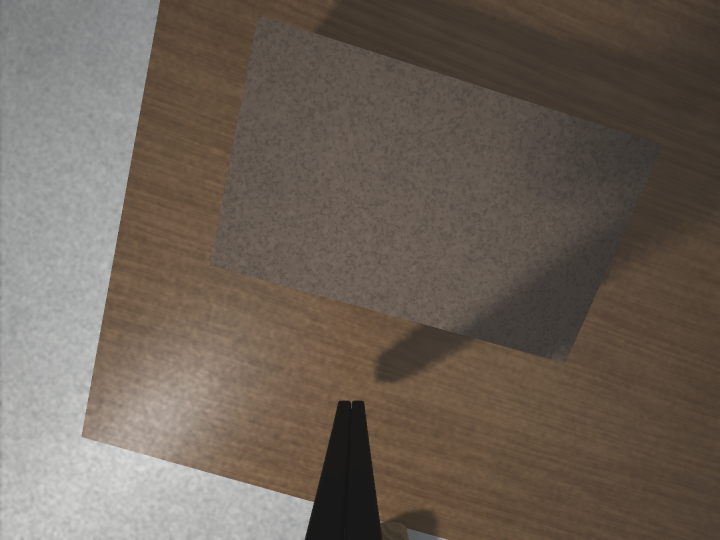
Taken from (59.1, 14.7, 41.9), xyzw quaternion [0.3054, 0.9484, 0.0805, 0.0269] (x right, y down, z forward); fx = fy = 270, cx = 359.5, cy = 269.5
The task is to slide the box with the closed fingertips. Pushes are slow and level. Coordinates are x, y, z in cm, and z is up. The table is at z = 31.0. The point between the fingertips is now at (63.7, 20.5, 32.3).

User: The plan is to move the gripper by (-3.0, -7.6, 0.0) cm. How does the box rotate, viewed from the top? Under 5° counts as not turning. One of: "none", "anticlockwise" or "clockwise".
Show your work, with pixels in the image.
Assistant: The push goes from (351, 412) to (293, 208).
In the image, it goes mostly up.
The center of mass is at (418, 209).
The push's line passes left of the center of mass.
Pushing up, left of the center of mass, turns it clockwise.
Answer: clockwise
